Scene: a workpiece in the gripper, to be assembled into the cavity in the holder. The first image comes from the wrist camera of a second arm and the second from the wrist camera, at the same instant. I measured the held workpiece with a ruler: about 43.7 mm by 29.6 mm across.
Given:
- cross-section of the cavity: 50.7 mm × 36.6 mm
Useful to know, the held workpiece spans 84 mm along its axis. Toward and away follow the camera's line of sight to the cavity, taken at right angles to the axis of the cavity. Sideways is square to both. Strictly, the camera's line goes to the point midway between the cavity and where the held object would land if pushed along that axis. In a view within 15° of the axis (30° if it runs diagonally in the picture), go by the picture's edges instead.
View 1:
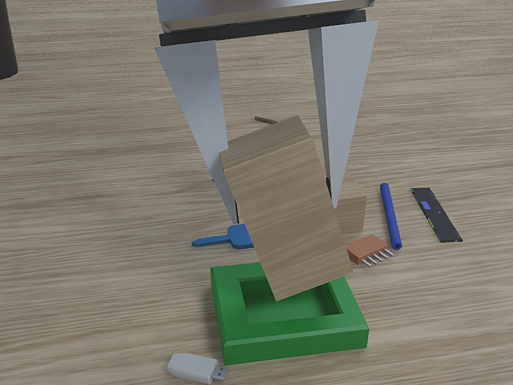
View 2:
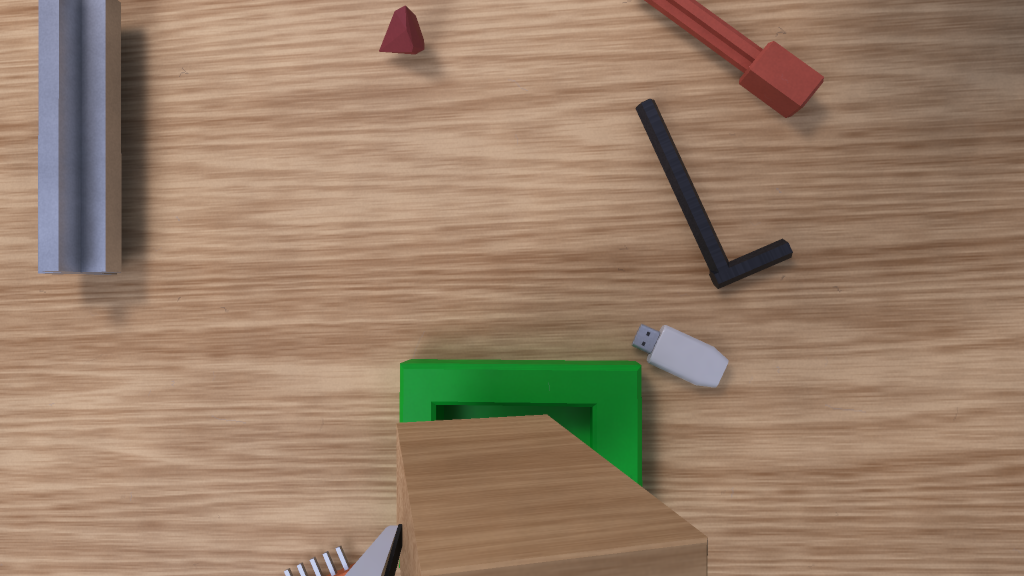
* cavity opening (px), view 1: (288, 295)
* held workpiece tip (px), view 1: (308, 271)
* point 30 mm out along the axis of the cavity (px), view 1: (290, 252)
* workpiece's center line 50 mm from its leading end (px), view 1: (282, 198)
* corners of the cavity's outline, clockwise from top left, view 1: (239, 279), (322, 271), (340, 312), (249, 322)
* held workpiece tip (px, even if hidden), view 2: (473, 469)
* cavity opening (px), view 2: (513, 464)
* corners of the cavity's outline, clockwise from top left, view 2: (434, 405), (592, 407), (593, 524), (434, 519)
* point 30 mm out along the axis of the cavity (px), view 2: (504, 496)
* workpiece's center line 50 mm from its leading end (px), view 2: (516, 548)
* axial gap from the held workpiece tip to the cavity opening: 19 mm
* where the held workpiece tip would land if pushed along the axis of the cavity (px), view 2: (482, 452)
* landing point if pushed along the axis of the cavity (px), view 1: (306, 297)
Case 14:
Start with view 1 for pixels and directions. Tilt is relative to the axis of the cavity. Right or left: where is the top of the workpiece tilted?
left
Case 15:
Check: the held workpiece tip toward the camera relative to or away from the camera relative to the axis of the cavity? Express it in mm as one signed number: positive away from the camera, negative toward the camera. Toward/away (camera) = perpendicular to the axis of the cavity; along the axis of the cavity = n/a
-1
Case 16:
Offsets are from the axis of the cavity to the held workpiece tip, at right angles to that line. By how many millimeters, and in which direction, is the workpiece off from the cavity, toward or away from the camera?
1 mm toward the camera
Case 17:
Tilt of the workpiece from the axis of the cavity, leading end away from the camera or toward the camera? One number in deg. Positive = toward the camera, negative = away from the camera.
-3
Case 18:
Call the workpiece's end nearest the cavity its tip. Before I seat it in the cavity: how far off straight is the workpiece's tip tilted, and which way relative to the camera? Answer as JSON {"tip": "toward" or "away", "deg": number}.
{"tip": "away", "deg": 3}
